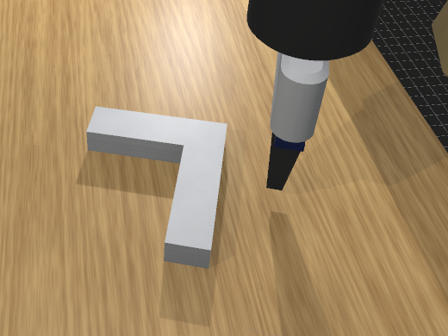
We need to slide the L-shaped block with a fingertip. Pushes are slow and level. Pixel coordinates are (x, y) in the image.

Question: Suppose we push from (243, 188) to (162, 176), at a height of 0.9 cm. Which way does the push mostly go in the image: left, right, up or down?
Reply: left

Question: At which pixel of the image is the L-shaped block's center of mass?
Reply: (173, 165)

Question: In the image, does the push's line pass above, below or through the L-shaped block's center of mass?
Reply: Below it

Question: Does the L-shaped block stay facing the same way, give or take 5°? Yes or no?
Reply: No
